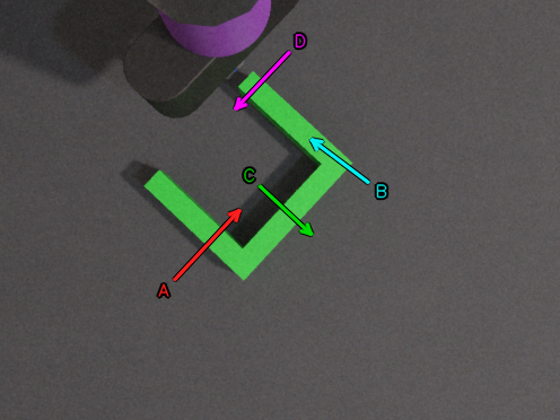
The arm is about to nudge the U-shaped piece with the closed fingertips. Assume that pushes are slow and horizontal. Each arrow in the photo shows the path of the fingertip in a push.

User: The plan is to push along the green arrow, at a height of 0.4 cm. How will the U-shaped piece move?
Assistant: It slides along with almost no turn.
